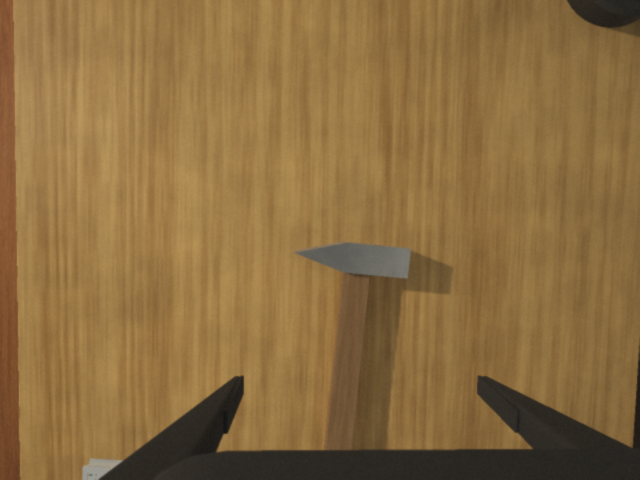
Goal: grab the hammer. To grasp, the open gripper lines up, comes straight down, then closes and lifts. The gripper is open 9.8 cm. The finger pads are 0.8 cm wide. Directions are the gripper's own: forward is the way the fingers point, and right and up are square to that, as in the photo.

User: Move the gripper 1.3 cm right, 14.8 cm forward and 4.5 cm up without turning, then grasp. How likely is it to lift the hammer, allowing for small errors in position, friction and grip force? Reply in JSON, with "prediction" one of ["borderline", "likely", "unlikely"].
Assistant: {"prediction": "borderline"}
